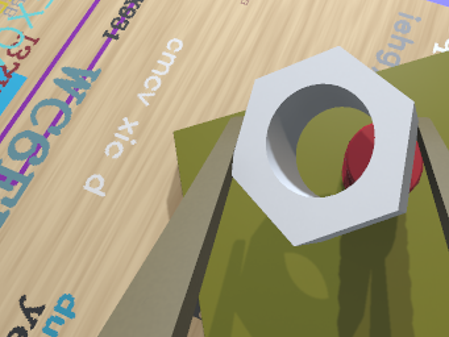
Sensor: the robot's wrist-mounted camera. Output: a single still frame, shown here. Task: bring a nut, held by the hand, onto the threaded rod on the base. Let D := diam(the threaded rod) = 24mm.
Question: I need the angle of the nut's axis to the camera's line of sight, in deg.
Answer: 16 degrees
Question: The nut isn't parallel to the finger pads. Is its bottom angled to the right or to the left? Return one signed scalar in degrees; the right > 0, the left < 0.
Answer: 15
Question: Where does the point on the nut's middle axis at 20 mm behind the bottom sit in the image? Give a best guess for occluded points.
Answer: (319, 138)
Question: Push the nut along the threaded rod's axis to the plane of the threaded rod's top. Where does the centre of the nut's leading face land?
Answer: (339, 159)
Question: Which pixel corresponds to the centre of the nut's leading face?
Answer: (340, 152)
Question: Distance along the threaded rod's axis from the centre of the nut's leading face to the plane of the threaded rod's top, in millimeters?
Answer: Can't tell exactly when looking along the axis: probably 6 to 19 mm. A side view would help.
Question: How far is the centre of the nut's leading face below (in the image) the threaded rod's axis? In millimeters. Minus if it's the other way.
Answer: 0.1
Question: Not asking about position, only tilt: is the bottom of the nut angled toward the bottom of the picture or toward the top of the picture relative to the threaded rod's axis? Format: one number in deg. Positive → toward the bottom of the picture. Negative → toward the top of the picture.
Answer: -1
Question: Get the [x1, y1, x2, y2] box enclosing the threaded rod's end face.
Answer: [348, 123, 421, 197]
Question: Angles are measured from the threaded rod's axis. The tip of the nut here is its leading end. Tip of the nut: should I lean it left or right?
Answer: Left.
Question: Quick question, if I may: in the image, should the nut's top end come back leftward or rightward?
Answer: It should come back 15° rightward.
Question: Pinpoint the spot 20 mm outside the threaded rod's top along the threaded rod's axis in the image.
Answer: (395, 146)
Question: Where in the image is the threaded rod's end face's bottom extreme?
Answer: (386, 198)
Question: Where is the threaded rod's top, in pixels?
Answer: (384, 159)
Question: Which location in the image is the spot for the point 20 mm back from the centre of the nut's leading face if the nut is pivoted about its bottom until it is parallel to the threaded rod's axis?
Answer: (342, 136)
